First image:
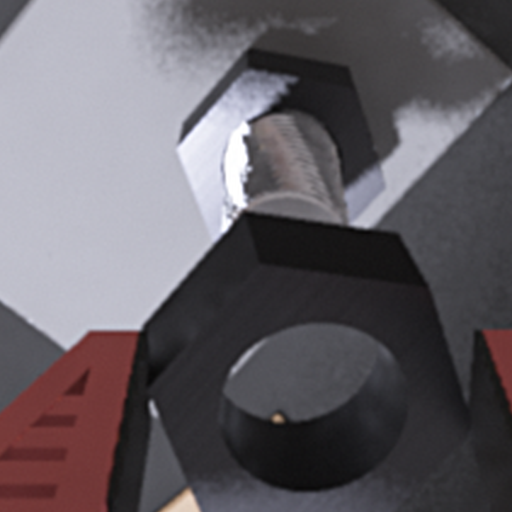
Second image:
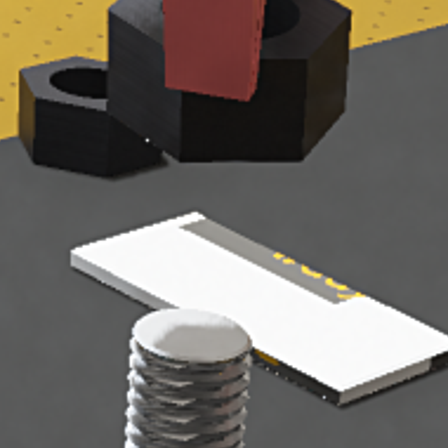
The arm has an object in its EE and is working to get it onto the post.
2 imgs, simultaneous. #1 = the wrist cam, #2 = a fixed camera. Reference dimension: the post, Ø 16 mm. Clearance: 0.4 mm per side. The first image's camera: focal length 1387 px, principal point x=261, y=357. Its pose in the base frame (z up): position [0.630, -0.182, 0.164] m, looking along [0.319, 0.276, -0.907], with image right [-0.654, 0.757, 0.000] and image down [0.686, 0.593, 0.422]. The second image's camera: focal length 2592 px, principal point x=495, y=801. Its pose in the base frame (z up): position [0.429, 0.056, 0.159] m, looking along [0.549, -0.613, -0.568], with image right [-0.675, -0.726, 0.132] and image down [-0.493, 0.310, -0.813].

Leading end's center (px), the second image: x=226, y=113
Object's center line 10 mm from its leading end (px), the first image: x=308, y=392
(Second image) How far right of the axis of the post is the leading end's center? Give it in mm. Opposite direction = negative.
2.3
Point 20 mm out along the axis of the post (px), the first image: x=289, y=325
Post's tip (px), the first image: x=286, y=256
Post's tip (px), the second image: x=192, y=332
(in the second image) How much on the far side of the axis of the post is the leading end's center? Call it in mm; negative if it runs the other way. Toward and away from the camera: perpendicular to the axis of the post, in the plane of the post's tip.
-0.5
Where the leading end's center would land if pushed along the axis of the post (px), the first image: x=288, y=237
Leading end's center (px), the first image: x=293, y=344
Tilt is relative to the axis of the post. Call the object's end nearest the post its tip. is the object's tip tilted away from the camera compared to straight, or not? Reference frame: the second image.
yes
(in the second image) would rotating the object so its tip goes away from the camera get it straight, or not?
no
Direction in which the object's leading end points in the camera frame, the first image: [-0.11, -0.43, 0.89]
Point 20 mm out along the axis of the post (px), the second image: x=203, y=187
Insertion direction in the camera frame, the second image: [-0.13, 0.81, 0.57]
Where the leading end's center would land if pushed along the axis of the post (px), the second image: x=210, y=336
